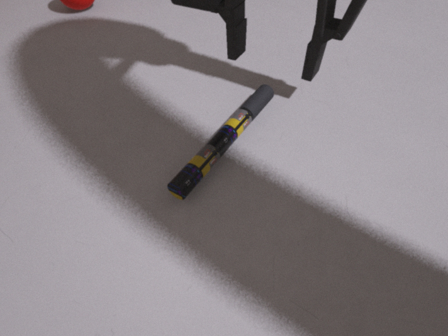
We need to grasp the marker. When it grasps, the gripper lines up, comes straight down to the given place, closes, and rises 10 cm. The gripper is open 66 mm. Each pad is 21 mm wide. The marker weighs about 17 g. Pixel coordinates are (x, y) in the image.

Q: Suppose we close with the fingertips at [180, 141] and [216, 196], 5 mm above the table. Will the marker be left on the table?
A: No
